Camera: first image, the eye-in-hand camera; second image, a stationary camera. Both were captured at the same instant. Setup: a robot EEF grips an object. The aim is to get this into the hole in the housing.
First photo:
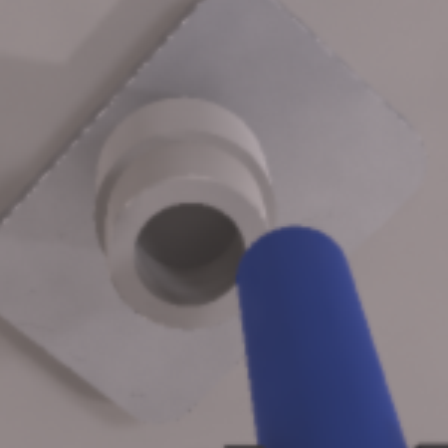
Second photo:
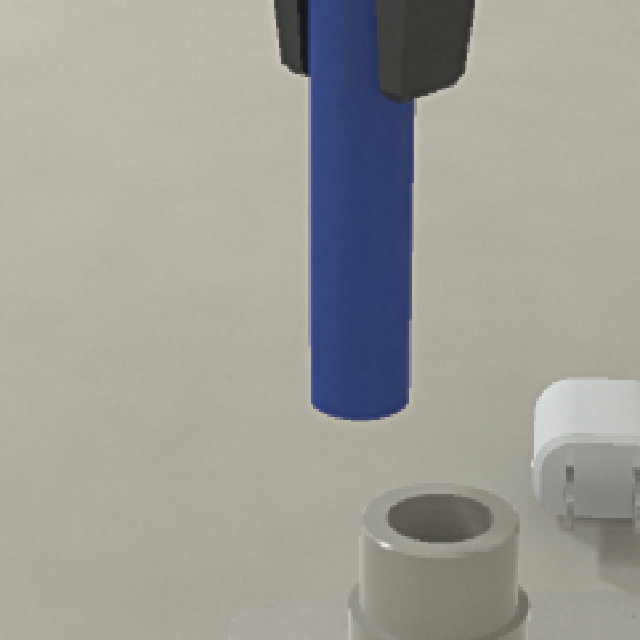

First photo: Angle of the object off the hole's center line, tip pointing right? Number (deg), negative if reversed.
+1
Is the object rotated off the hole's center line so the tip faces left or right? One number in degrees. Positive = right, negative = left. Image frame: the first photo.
+1
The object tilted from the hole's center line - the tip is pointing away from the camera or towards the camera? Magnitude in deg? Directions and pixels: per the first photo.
away, 1°
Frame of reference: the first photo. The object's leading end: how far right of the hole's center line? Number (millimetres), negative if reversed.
+14.1
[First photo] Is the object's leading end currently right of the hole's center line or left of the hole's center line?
right
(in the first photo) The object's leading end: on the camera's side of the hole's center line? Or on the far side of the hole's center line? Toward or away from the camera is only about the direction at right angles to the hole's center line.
camera's side
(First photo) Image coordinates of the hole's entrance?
[189, 255]
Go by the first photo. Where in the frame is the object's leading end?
[293, 278]
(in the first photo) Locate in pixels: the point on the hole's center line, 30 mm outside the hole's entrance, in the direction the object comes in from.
[199, 345]
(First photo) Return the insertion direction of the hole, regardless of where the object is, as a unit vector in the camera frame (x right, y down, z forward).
[-0.04, -0.46, 0.89]
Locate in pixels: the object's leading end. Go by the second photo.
[359, 398]
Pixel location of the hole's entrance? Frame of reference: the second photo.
[440, 517]
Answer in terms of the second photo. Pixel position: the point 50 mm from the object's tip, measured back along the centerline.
[362, 97]
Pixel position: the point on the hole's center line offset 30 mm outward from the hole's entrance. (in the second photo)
[443, 345]
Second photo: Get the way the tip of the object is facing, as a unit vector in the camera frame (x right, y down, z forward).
[0.01, 0.87, 0.49]
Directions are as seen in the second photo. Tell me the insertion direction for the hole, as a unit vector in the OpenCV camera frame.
[0.01, 0.88, 0.47]
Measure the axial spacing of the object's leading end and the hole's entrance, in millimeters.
18.3 mm
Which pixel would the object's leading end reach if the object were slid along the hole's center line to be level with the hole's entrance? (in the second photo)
[359, 500]
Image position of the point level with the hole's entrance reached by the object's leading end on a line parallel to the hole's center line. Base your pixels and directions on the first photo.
[279, 228]
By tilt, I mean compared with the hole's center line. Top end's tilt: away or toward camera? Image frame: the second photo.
toward
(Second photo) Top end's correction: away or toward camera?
away
